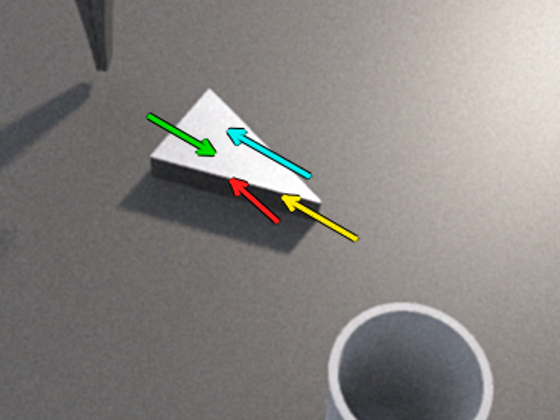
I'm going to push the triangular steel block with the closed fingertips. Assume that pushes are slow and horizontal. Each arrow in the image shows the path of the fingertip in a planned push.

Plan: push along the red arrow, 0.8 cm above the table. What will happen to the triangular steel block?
It slides, and turns counterclockwise by about 10° (seen from above).
